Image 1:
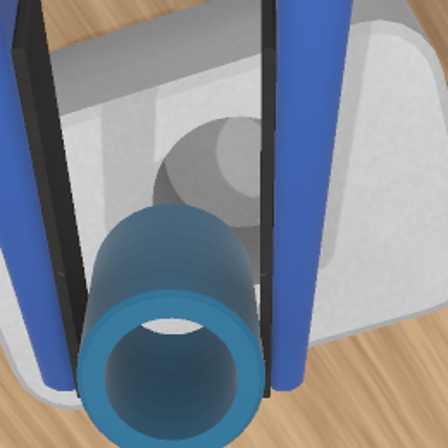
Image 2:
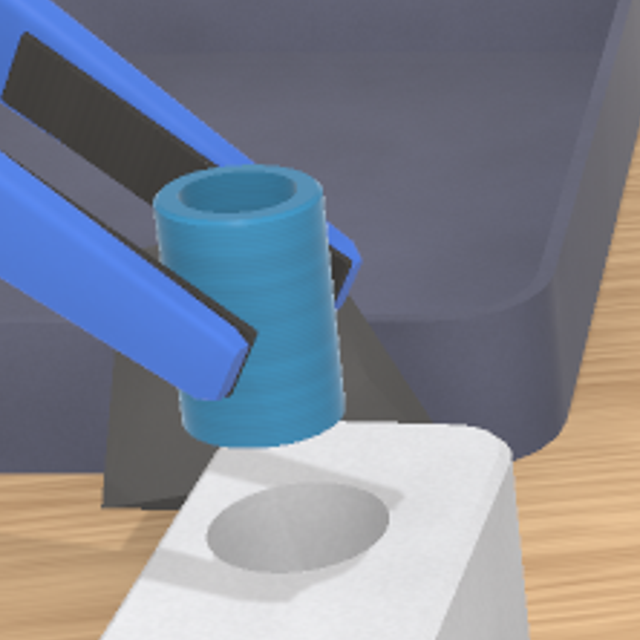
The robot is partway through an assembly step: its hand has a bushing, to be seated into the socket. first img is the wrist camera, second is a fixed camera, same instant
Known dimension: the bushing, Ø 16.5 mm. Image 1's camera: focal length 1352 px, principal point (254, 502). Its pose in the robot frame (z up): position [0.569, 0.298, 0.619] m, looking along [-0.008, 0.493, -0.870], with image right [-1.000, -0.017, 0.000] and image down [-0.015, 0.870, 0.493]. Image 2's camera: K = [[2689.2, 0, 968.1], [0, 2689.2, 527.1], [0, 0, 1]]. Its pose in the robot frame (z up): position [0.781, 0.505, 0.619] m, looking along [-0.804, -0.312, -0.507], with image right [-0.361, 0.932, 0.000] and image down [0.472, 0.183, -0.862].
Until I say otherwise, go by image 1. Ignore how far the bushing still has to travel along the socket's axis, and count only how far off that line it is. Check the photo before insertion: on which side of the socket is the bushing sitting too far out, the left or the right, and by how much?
The left, 6.4 mm
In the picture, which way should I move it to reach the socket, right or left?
right
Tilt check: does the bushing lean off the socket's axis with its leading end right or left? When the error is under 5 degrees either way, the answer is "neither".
neither
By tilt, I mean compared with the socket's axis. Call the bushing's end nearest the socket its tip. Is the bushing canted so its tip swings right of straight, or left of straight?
Left
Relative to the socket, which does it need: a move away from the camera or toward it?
toward
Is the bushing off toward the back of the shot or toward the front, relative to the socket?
Toward the back
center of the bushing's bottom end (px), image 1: (173, 282)
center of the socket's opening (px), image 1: (239, 204)
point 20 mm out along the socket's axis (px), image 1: (237, 264)
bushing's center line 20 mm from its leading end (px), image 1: (171, 359)
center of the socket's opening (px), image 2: (298, 526)
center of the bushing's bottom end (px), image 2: (264, 413)
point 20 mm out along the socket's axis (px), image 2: (274, 364)
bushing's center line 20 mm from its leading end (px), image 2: (243, 234)
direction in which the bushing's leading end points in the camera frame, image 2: [-0.02, 0.88, 0.47]
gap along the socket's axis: 17.9 mm
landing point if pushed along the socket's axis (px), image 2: (286, 560)
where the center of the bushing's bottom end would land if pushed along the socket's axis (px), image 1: (181, 227)
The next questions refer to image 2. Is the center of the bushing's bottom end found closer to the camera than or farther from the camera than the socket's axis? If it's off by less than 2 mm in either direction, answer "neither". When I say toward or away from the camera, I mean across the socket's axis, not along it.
closer
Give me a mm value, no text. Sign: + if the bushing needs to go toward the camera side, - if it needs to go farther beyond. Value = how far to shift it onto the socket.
-7.0
